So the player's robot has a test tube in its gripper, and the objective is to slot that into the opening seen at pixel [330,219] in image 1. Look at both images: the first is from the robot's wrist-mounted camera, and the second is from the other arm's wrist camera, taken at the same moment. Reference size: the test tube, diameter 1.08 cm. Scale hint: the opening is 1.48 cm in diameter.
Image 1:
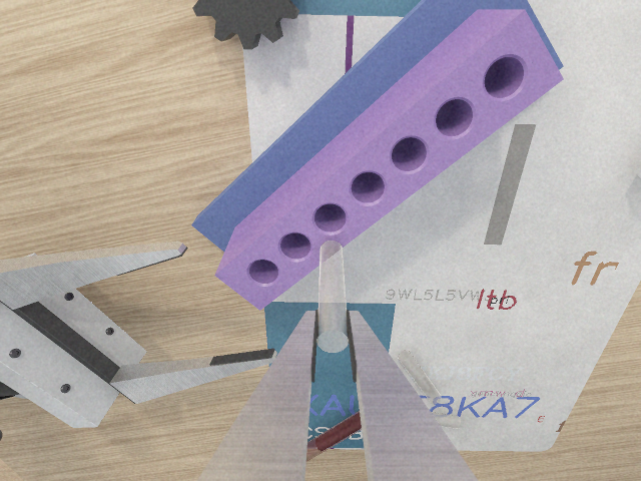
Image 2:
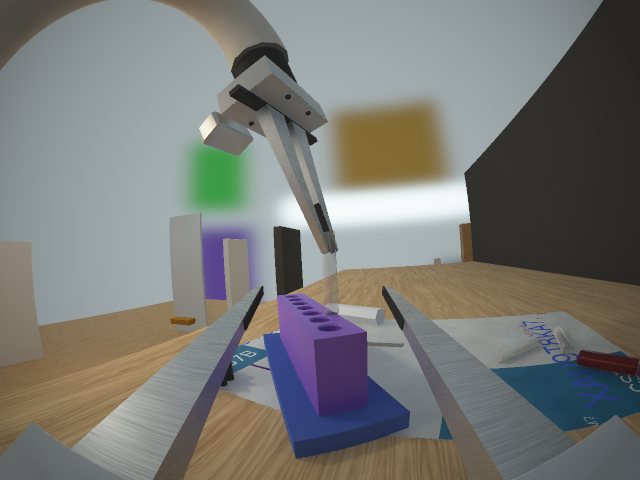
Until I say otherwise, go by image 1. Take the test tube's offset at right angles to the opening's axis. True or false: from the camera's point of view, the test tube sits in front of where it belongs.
False
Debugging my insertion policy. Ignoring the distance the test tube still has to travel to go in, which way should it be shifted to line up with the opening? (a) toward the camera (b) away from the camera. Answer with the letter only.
a
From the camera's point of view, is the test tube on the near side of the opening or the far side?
The far side.
